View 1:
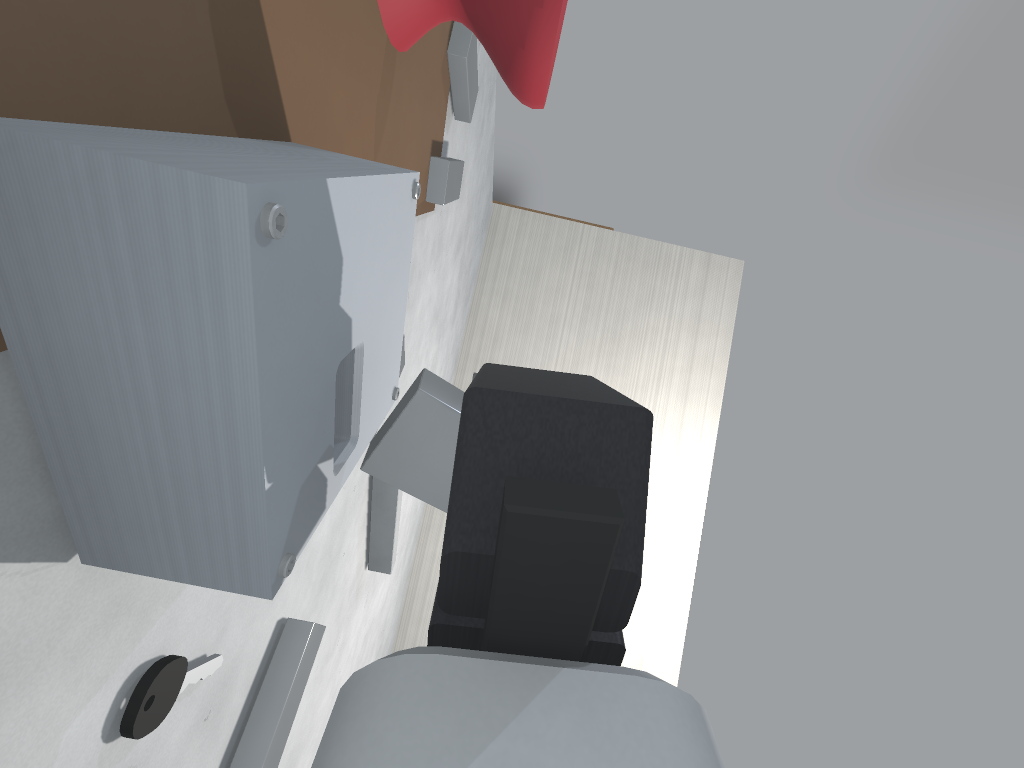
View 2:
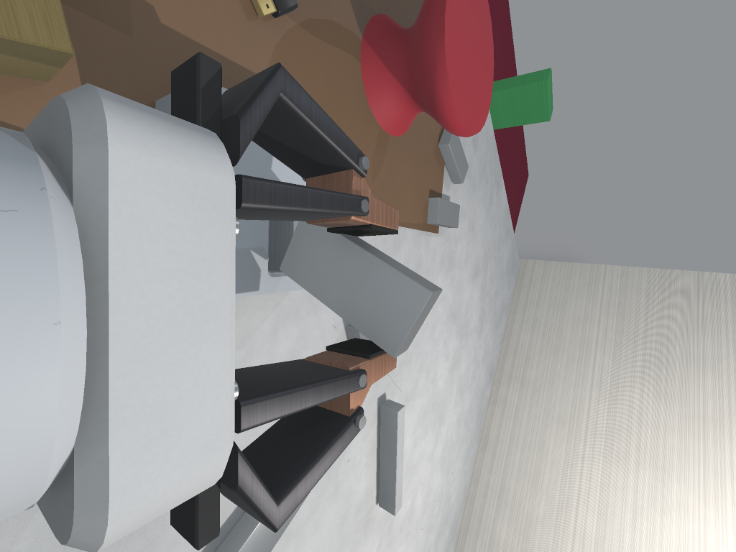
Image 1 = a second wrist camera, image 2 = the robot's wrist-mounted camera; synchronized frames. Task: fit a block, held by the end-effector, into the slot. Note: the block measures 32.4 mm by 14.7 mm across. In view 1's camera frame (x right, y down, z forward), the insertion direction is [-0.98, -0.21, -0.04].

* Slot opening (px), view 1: [348, 409]
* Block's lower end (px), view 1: [392, 418]
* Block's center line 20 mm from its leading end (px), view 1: [450, 450]
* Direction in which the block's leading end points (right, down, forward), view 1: [-0.80, -0.51, -0.31]
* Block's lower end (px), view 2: [300, 241]
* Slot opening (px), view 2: [283, 240]
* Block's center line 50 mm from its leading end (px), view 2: [377, 295]
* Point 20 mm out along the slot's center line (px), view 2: [310, 242]
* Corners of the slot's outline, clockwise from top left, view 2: [272, 206], [296, 210], [294, 272], [270, 273]
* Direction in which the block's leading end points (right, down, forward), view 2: [-0.76, -0.51, 0.39]
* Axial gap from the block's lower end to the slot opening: 0.0126 m
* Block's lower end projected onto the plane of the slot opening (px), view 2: [283, 240]
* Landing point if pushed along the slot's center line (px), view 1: [348, 409]
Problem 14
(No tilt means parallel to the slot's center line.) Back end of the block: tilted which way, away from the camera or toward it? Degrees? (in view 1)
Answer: Away from the camera, 20°
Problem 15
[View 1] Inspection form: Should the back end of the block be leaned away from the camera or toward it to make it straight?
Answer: The back end should be leaned 20° toward the camera.
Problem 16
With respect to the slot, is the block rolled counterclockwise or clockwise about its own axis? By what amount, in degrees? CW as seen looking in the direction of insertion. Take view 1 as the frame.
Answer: Clockwise, 3°
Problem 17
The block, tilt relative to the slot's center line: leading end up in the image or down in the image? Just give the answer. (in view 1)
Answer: Up
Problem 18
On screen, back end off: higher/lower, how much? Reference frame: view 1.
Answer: Lower, 17°
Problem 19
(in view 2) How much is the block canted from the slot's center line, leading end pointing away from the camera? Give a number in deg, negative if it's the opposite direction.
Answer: -7
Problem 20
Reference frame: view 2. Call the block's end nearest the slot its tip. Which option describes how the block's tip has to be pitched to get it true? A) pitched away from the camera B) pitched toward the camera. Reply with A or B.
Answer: A
